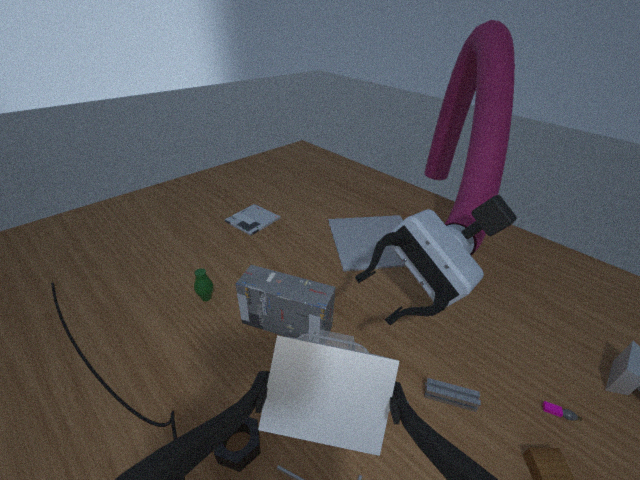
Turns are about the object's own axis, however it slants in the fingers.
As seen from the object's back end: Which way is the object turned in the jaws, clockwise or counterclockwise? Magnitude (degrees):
7° clockwise
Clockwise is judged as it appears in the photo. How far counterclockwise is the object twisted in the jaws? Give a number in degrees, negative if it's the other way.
-7
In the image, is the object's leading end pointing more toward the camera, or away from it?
away
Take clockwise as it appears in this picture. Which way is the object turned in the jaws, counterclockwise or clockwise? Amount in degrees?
7° clockwise
